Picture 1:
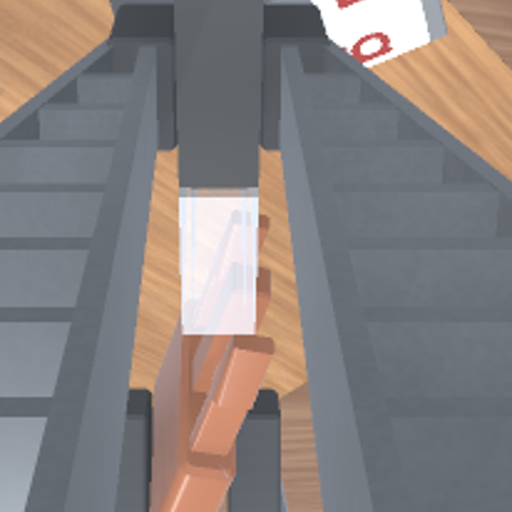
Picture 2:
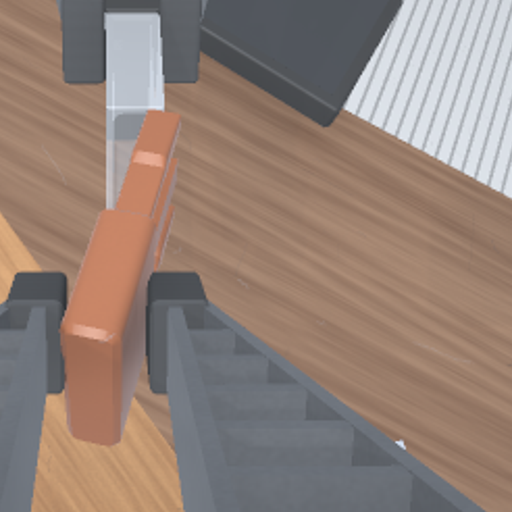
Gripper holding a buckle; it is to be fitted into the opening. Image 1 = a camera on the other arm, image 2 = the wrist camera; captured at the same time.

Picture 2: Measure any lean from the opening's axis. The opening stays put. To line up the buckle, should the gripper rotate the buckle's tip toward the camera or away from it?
Rotate the tip 2° away from the camera.
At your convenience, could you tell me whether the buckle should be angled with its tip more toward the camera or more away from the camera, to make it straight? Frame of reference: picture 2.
Away
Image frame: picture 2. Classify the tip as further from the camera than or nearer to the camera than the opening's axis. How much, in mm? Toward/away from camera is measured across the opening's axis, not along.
3.9 mm nearer
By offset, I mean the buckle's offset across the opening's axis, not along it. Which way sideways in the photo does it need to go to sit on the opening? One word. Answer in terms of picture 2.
left
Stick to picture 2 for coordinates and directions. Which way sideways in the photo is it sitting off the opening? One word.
right
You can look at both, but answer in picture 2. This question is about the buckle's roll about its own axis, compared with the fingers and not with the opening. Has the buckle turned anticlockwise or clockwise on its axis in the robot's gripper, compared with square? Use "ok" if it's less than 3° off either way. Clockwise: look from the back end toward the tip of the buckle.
ok
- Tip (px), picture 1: (252, 278)
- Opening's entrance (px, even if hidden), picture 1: (218, 249)
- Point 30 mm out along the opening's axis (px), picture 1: (218, 387)
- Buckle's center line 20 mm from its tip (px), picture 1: (216, 365)
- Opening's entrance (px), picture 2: (133, 177)
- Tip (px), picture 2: (161, 165)
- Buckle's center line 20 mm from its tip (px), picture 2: (133, 255)
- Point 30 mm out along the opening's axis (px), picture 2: (136, 315)
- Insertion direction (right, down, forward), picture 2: [0.00, -0.79, 0.62]
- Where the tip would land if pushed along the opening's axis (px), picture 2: (161, 159)
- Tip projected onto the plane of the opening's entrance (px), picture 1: (252, 271)
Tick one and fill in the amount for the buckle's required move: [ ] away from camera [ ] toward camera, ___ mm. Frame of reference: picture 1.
Away from camera, 4.1 mm
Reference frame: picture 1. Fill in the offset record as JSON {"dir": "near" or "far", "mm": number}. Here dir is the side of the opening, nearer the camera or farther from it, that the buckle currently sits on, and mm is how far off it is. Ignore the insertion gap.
{"dir": "near", "mm": 4.1}
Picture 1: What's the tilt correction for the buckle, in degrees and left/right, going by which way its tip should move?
15° left
